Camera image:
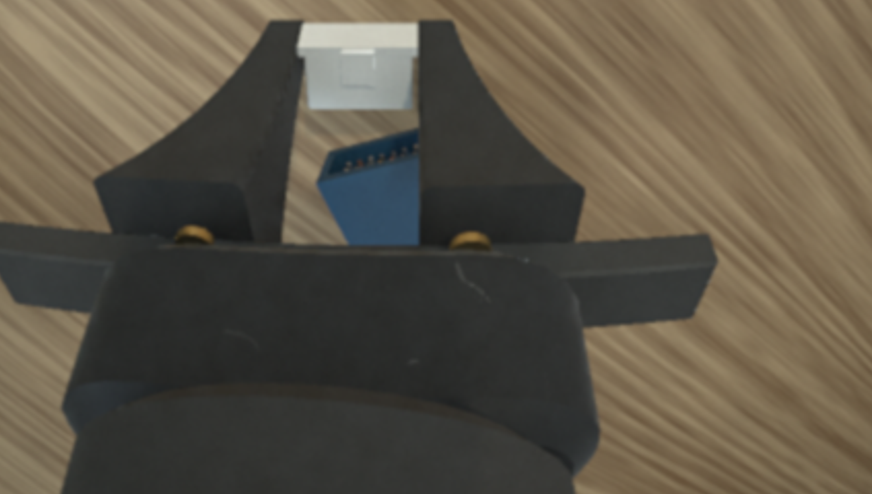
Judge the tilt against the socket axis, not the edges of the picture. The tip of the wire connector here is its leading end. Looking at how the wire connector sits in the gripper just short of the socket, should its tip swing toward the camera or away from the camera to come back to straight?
Its tip should swing 18° toward the camera.
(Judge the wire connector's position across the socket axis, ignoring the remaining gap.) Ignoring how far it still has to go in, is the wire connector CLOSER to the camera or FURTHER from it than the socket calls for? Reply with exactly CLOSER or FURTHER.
FURTHER
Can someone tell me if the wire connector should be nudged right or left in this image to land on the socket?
It should be nudged left.
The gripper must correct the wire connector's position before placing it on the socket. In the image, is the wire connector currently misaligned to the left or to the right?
To the right
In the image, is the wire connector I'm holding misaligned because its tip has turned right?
No
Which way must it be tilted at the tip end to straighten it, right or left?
right
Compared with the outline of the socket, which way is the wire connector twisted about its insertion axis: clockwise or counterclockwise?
It's twisted counterclockwise.
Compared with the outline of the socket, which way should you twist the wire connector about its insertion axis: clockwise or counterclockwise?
Twist it clockwise.
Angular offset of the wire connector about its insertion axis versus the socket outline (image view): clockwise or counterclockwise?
counterclockwise
